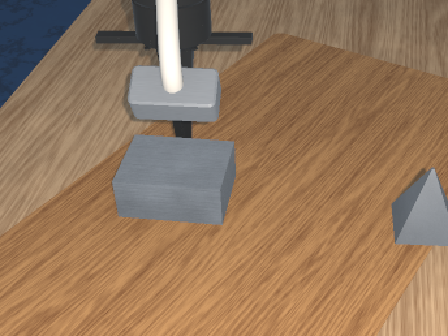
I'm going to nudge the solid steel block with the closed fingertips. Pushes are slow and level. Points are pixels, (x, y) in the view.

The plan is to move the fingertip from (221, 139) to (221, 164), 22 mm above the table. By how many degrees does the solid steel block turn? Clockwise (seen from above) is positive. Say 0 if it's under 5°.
18

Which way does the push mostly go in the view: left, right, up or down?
down
